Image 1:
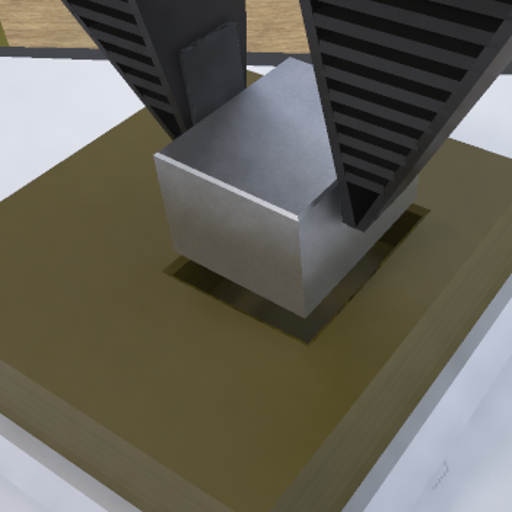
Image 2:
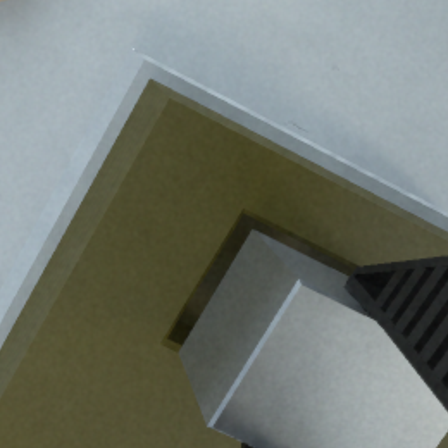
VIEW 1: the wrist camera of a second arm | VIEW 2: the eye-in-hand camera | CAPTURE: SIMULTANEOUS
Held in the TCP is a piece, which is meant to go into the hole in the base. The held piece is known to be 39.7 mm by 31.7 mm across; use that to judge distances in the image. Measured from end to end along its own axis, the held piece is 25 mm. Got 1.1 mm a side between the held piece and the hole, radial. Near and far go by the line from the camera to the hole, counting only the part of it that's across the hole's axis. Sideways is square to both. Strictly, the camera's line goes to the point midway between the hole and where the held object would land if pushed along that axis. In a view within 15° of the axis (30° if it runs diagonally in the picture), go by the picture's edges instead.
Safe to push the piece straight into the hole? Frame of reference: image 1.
Yes. It's lined up and straight, so push it straight in.
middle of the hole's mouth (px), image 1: (301, 240)
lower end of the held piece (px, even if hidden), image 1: (300, 226)
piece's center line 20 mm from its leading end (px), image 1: (294, 147)
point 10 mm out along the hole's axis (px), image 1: (297, 203)
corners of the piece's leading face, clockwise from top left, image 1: (179, 252), (296, 152), (412, 201), (304, 317)
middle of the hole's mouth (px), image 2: (287, 319)
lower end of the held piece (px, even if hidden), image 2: (293, 328)
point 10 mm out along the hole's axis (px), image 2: (305, 345)
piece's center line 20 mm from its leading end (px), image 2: (336, 384)
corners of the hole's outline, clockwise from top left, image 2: (245, 215), (408, 297), (325, 415), (167, 341)
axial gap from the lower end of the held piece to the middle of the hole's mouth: 3.8 mm
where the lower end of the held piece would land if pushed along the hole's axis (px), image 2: (286, 319)
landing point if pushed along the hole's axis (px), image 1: (301, 239)
